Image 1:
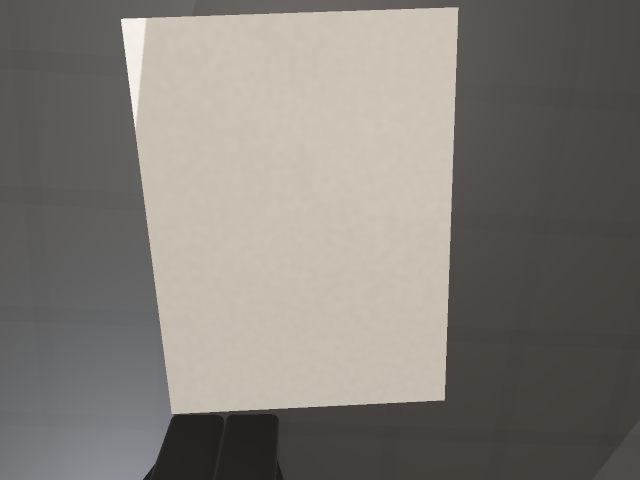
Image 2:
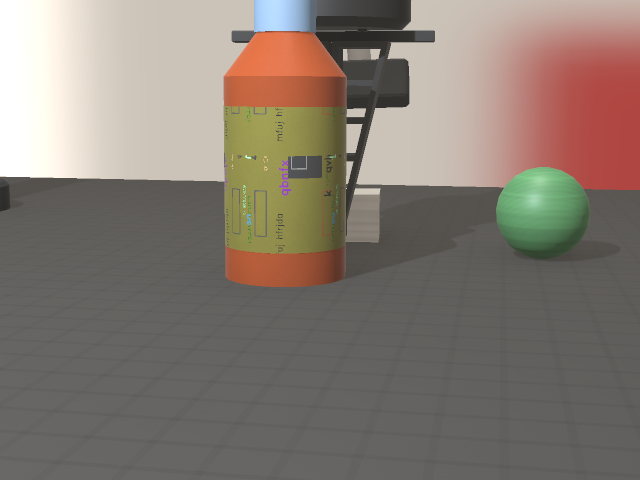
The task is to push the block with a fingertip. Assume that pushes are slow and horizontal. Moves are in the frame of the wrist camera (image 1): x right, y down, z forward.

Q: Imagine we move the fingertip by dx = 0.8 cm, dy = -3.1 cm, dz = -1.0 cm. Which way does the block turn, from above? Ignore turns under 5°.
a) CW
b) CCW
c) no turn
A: c

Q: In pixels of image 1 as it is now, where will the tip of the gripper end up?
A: (282, 257)
